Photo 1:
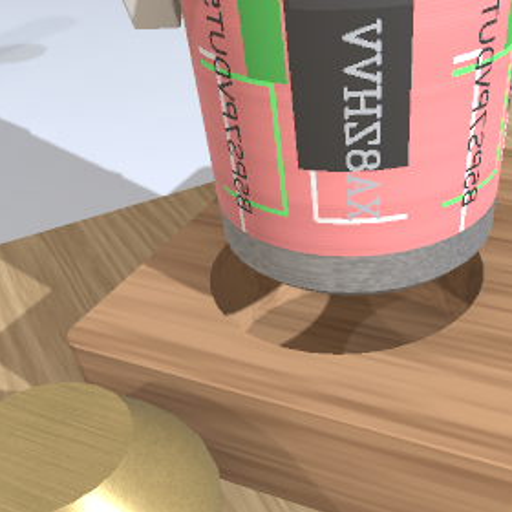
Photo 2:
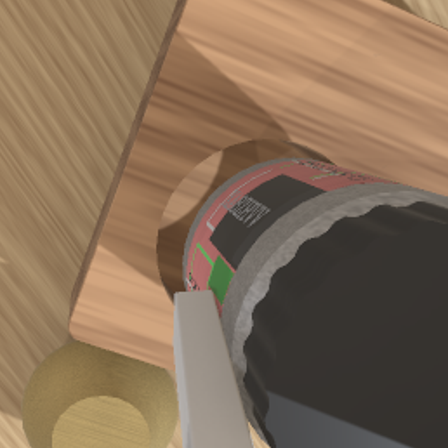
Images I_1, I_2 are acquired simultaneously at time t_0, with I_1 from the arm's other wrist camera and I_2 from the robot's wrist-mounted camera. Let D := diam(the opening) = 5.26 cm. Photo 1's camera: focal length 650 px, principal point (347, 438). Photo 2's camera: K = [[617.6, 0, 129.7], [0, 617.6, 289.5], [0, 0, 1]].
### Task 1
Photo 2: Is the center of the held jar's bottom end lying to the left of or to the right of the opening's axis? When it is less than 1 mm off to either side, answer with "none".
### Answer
right
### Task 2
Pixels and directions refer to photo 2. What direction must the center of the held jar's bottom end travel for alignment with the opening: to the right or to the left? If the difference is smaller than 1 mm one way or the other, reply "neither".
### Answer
left
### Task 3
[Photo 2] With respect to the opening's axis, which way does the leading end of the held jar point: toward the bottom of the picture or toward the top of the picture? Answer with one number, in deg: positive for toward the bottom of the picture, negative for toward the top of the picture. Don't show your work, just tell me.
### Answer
0
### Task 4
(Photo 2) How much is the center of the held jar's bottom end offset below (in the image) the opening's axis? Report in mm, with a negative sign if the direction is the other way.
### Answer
1
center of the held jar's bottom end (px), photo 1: (357, 224)
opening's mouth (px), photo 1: (346, 266)
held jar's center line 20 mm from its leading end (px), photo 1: (354, 108)
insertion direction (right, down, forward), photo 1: [0.03, 0.68, 0.74]
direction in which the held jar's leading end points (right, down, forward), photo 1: [0.03, 0.67, 0.74]
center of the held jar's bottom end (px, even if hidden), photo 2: (282, 259)
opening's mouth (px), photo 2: (261, 247)
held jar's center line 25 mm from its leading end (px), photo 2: (319, 291)
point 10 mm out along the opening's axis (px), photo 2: (272, 256)
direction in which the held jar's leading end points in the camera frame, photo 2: [-0.06, -0.30, 0.95]
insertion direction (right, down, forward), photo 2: [-0.06, -0.29, 0.96]
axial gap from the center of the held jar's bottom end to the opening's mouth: 9 mm
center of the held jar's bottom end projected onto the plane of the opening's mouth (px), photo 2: (271, 250)
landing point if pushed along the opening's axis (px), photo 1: (358, 268)
